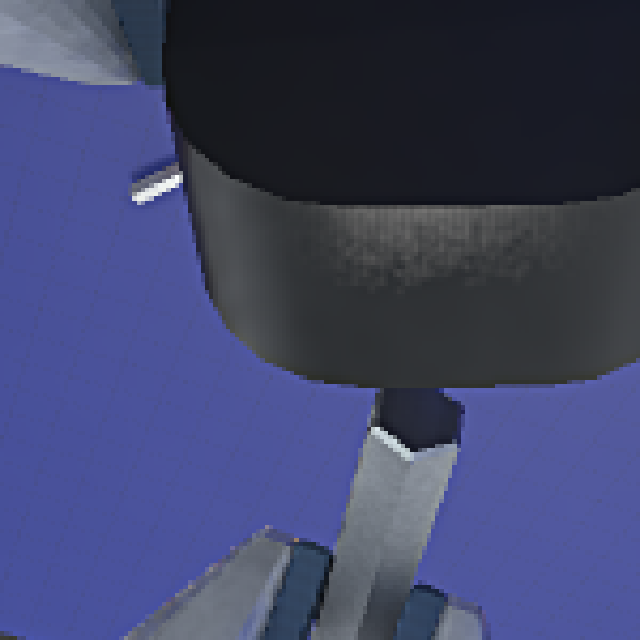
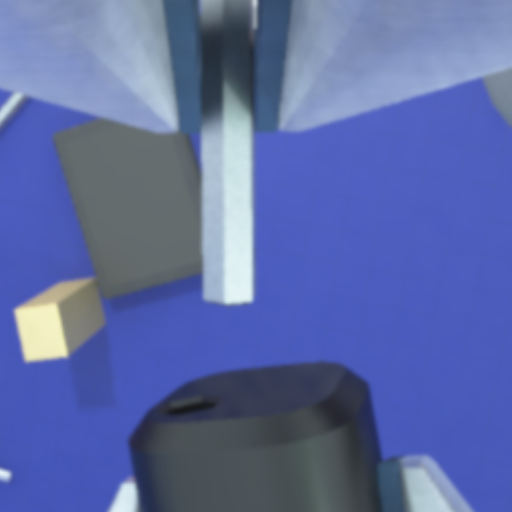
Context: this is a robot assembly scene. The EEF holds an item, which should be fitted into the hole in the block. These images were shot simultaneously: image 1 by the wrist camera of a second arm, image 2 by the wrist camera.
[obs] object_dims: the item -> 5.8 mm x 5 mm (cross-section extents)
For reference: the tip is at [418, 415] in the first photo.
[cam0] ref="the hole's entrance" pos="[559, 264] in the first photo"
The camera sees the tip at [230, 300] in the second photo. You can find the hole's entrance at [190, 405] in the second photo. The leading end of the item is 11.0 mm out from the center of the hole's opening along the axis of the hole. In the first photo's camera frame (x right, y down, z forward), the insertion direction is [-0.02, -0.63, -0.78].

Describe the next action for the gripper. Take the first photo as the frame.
Tilt the item's rear end 11° to the right and 4° away from the viewer, pivoting on its tip. Twist it 8° clockwise, as seen from its rear end. Move the item 7.3 mm to the right and 2.5 mm away from the viewer. Then push it straight in.
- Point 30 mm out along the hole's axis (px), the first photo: [538, 534]
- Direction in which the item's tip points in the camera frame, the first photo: [0.17, -0.66, -0.73]
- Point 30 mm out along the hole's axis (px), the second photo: [143, 133]
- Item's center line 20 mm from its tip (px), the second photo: [228, 106]
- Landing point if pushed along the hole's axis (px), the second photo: [248, 406]
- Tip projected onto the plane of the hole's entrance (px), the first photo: [413, 302]
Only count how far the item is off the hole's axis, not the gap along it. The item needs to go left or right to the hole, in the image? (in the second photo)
Left
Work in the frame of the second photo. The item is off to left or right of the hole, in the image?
Right
